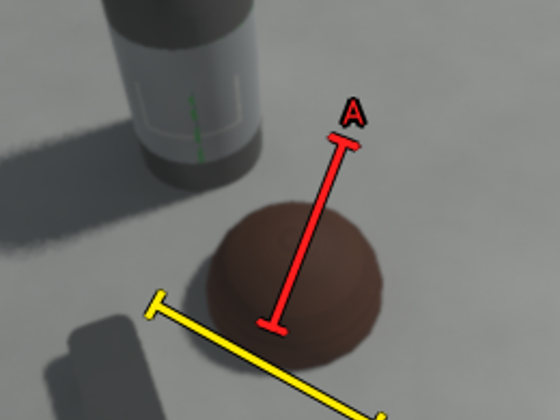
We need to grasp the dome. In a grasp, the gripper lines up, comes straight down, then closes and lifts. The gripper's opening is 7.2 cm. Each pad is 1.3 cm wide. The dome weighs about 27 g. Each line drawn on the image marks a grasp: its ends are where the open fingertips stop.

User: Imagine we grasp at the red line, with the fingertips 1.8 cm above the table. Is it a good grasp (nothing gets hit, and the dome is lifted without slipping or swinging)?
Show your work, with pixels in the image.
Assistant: Open fingertips: (272, 327) and (343, 141)
Way in: clear.
The fingers overlap it by 1.0 cm from their tips.
They meet a corner or a slope.
That's too steep for friction to hold.
Answer: No.
